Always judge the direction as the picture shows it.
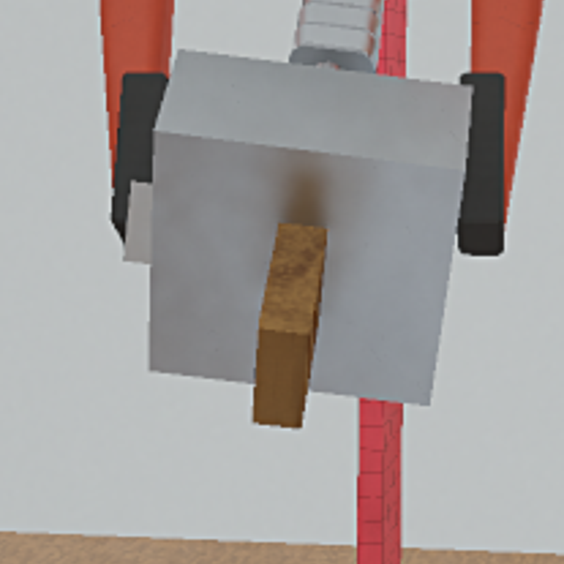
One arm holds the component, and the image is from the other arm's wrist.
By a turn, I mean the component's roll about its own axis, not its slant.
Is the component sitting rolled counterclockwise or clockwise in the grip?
Clockwise
